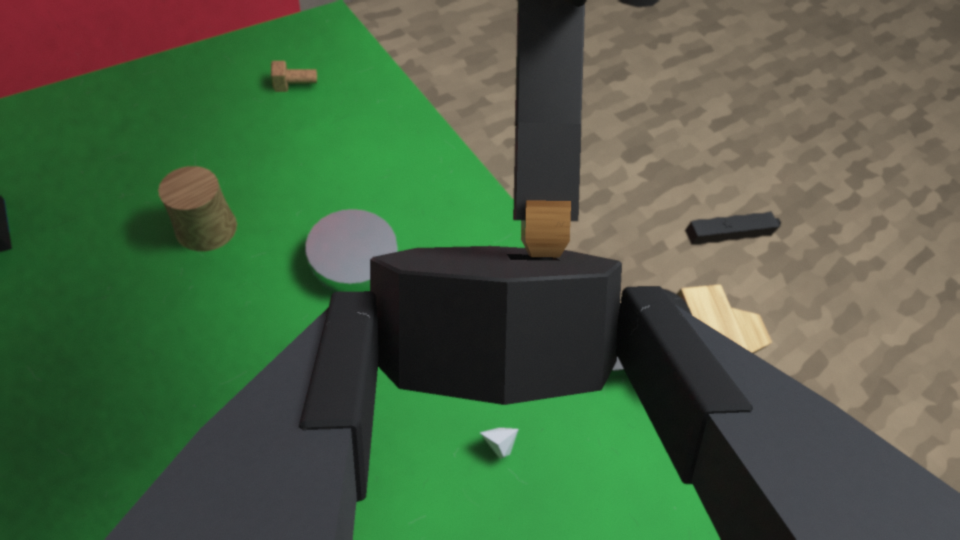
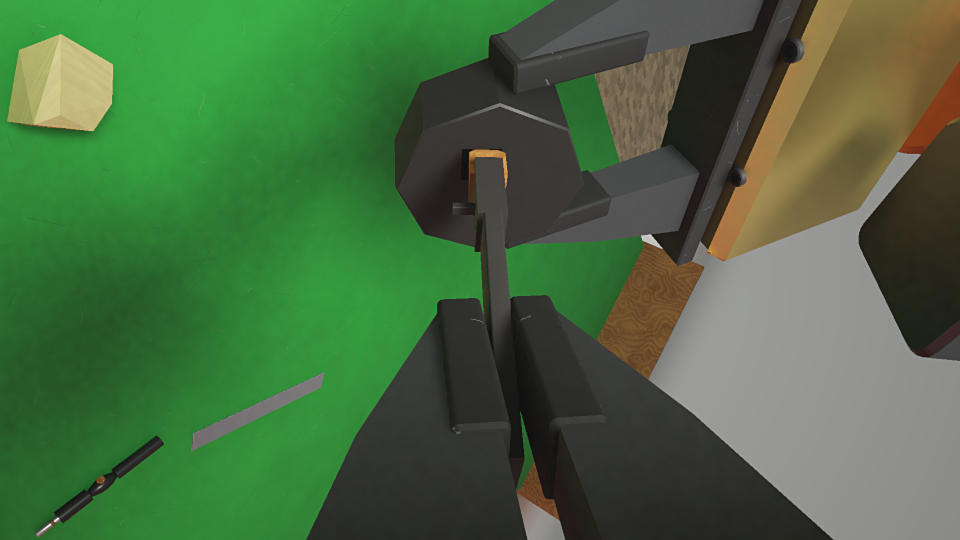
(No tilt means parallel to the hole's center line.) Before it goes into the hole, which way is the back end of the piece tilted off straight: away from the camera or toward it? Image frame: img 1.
The back end is tilted 3.5° away from the camera.
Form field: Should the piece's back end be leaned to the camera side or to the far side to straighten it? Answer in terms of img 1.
The back end should be leaned 3.5° to the camera side.
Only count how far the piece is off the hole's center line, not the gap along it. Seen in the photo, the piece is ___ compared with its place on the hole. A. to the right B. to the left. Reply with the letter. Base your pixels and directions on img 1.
A
